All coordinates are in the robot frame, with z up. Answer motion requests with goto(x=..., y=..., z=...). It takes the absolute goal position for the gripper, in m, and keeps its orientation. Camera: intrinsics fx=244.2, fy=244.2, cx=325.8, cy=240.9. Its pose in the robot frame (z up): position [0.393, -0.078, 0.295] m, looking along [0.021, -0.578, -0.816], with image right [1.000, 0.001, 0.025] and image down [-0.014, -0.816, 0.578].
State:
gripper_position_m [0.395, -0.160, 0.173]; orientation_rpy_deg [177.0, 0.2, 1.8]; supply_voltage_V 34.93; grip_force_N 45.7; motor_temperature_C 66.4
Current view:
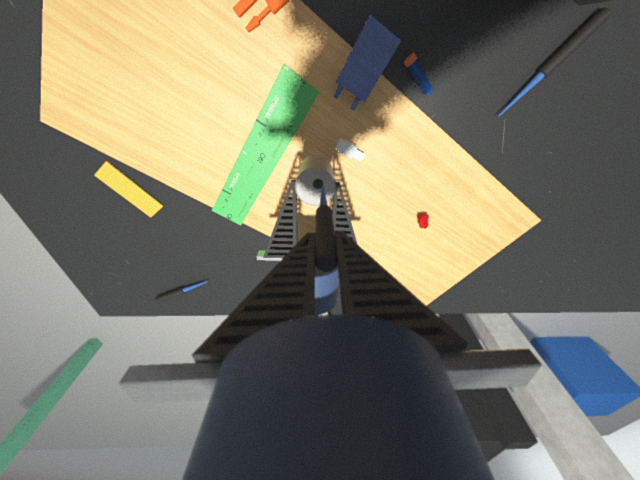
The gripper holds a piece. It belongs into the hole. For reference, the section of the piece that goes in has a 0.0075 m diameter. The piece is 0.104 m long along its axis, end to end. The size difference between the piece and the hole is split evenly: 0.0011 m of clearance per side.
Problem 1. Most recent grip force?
45.7 N
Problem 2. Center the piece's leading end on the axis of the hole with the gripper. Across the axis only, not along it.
goto(x=0.391, y=-0.160, z=0.173)
